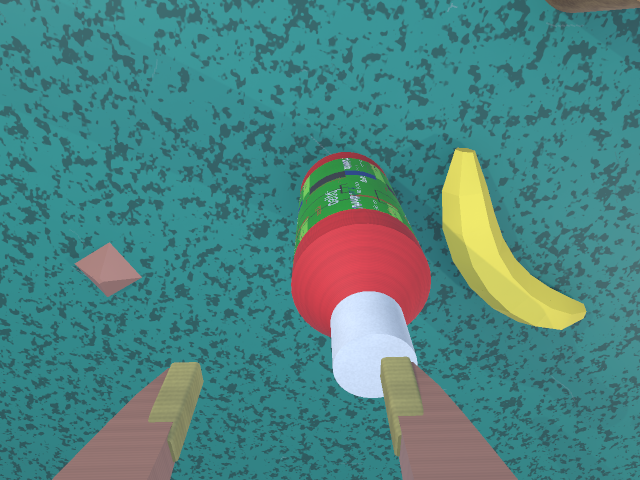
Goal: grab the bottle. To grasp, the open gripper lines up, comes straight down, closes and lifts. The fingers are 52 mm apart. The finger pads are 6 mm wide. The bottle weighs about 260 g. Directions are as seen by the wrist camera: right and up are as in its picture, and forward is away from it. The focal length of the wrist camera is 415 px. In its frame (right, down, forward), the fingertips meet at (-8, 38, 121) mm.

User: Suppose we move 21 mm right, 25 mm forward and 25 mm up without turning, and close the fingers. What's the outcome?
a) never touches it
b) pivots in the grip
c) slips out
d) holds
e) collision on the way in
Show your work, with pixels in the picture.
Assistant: Open fingertips: (282, 279) and (430, 275)
Their height above the table: 140 mm
Way in: clear.
Between the pads: nothing. They close 6 mm to the side of it.
Answer: a

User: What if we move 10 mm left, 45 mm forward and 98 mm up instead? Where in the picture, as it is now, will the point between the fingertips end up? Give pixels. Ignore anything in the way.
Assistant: (274, 89)

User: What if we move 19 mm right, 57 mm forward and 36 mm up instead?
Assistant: (343, 244)

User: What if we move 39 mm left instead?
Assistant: (157, 369)

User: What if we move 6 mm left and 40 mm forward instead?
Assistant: (283, 337)

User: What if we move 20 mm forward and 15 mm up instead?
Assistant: (295, 306)

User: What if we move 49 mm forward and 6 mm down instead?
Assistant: (299, 347)

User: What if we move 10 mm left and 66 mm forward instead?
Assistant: (279, 324)
